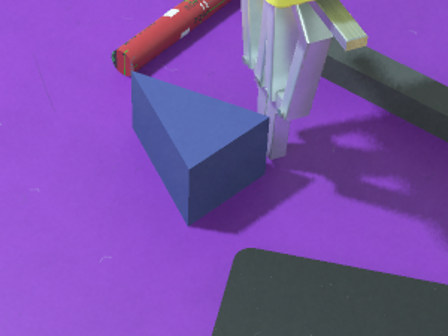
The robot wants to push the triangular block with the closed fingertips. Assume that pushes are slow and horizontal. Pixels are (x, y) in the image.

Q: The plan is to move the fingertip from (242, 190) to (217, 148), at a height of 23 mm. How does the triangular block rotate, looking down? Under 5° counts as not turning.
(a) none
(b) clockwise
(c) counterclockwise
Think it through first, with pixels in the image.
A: In the image, it goes mostly up.
The center of mass is at (195, 146). Projected to the push's height, it's at (195, 141).
The push's line passes right of the center of mass.
Pushing up, right of the center of mass, turns it counterclockwise.
Answer: c
